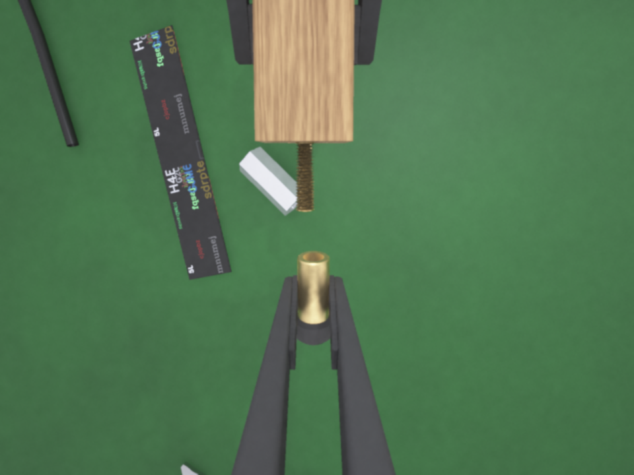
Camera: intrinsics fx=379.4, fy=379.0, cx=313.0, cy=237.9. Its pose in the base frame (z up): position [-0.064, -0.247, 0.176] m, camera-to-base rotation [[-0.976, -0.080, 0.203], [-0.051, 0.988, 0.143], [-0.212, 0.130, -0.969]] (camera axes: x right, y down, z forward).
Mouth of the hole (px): [313, 256]
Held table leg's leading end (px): [305, 210]
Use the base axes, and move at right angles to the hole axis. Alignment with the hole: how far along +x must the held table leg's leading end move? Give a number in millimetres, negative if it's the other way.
-3.2
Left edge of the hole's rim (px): [302, 257]
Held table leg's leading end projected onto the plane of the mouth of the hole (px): [305, 253]
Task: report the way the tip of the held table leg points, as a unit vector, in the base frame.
[-0.03, 1.00, -0.09]
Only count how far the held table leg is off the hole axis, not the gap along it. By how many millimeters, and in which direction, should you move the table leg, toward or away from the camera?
2.7 mm toward the camera
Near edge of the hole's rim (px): [313, 261]
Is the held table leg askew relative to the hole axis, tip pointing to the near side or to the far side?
Near side
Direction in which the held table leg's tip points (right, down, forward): [0.00, 0.97, 0.22]
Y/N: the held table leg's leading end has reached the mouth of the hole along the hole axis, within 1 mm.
No
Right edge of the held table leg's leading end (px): [314, 210]
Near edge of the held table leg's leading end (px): [305, 211]
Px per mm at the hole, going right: 3.1
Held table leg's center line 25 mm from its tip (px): [304, 128]
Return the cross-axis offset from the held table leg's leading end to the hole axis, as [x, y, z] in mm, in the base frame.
[-3.2, 0.5, 2.0]
